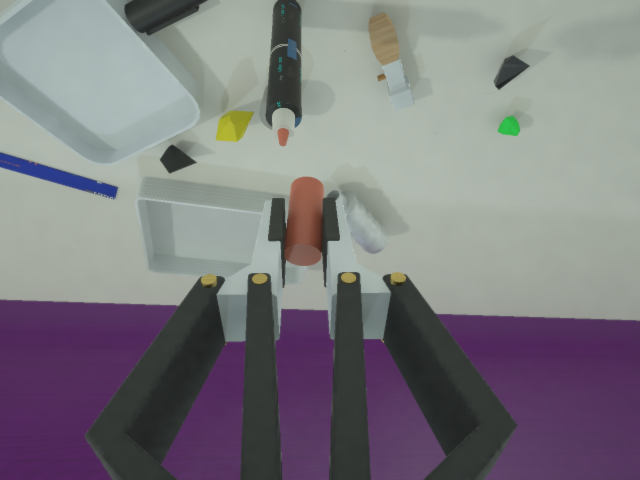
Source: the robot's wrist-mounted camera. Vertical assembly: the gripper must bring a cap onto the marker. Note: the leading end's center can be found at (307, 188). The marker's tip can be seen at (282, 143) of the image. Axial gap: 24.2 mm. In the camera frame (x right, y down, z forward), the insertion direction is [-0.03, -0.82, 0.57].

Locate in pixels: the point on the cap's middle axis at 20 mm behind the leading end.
(304, 223)

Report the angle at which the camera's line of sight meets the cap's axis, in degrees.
45°

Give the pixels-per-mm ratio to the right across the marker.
2.2

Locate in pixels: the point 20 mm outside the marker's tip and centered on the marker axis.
(281, 175)

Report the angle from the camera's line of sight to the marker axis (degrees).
42°

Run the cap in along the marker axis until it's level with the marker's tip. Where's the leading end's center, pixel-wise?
(306, 149)

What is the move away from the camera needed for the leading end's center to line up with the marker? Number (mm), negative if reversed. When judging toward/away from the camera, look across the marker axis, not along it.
-3

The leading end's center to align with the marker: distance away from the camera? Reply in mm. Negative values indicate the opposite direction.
-3

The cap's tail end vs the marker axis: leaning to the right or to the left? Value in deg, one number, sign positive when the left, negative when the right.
4

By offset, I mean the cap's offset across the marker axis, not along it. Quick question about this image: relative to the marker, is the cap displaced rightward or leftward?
It's displaced rightward.

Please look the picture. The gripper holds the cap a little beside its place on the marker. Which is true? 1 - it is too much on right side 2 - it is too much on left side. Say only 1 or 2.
1

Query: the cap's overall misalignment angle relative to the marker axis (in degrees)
4°
